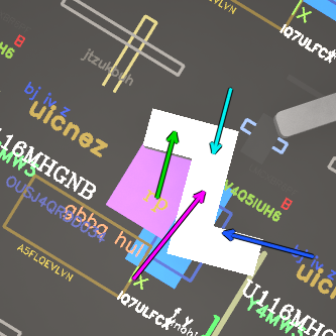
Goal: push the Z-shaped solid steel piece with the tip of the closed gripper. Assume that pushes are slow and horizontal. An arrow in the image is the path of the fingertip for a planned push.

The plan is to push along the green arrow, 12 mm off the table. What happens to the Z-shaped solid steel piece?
It slides, and turns clockwise by about 20° (seen from above).
